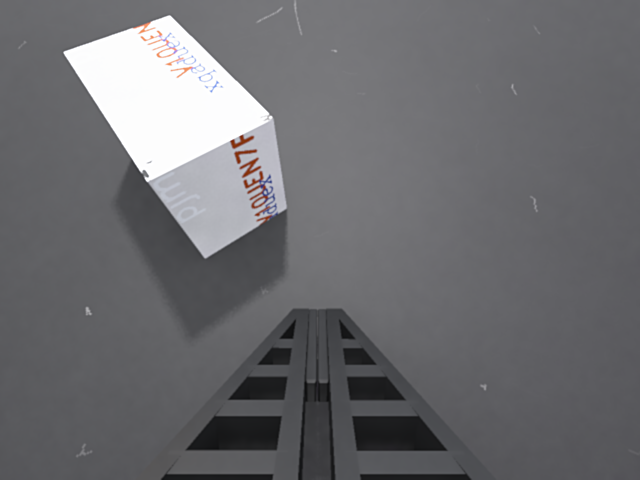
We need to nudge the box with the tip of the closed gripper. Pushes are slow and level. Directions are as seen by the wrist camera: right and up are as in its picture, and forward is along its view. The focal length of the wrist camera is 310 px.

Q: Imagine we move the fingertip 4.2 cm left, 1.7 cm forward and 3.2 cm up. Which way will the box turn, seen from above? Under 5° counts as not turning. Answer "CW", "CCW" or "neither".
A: CW

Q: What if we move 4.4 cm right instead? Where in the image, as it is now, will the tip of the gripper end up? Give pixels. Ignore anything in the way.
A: [466, 317]

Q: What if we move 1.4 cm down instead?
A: [317, 364]
